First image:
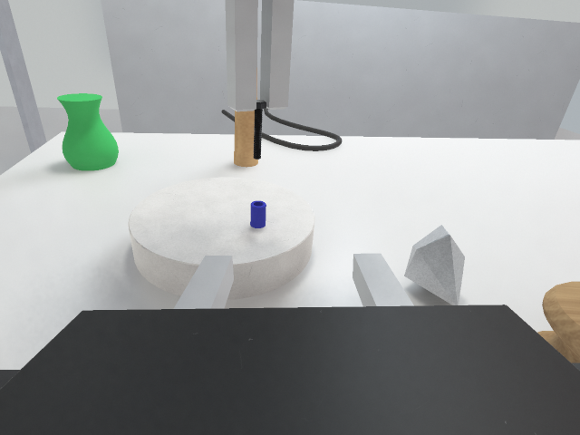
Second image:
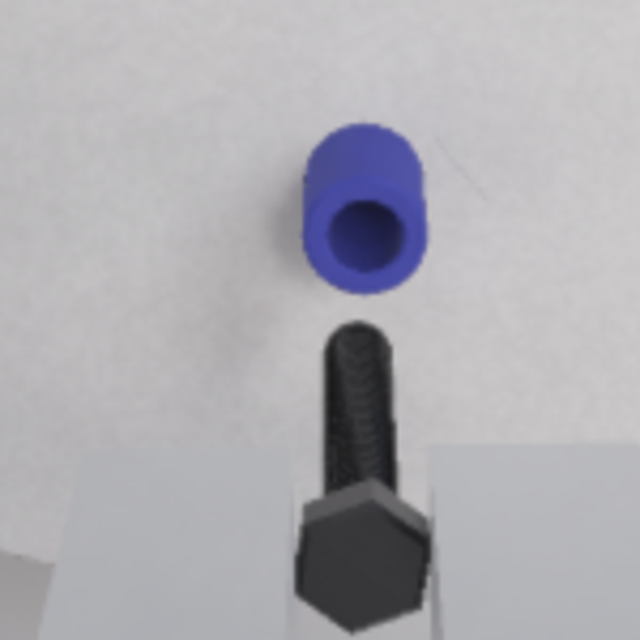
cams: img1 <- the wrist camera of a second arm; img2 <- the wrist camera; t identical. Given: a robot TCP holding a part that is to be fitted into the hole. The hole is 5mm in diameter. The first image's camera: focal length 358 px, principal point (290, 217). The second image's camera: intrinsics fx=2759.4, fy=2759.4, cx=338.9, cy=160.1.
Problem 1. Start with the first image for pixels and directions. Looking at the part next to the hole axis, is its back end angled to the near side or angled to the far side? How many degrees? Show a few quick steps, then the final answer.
Tip at (257, 158)
20 mm back along its center line: (258, 117)
If it were straight, that would be at (257, 117)
The difference has a component of 0.2 px to the near side
At about 0.51 px/mm, that's 0.2 / 0.51 = 0.4 mm
Its back end leans asin(0.4 / 20) = 1° that way, so its tip points to the far side
=> 1° to the near side
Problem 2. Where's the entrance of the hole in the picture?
(258, 203)
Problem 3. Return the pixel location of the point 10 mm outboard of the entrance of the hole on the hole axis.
(258, 186)
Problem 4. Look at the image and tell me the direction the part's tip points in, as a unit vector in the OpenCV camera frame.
[-0.08, 0.86, 0.50]
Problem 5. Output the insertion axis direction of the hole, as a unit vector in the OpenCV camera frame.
[-0.06, 0.87, 0.48]
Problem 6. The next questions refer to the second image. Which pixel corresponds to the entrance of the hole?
(365, 237)
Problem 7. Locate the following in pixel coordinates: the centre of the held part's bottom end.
(357, 351)
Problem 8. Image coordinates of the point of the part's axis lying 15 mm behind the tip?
(359, 460)
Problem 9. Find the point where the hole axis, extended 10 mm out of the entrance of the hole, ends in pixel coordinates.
(366, 287)
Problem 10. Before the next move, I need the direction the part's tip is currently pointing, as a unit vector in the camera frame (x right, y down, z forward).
[0.00, -0.31, 0.95]
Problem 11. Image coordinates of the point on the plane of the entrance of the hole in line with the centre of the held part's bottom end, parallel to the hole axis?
(355, 217)
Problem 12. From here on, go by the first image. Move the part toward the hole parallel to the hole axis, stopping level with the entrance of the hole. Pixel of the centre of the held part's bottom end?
(256, 202)
